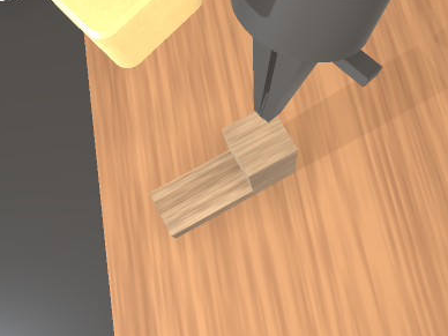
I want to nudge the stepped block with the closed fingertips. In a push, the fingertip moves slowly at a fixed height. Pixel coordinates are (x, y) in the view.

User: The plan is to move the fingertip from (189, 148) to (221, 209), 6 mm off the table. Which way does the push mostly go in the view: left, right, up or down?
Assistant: down

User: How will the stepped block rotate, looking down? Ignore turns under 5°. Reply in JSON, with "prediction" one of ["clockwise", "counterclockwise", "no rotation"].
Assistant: {"prediction": "counterclockwise"}
